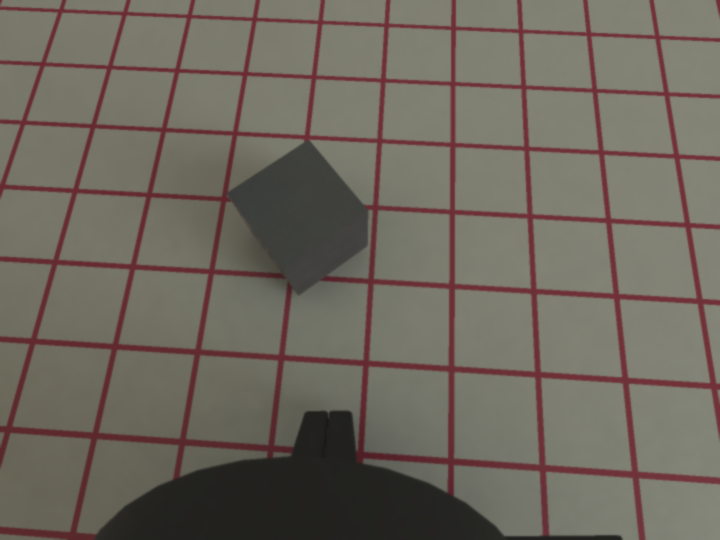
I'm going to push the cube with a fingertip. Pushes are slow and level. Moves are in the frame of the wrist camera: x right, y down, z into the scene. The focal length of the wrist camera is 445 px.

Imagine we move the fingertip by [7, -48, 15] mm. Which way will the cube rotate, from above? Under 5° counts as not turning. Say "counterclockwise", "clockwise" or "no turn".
counterclockwise
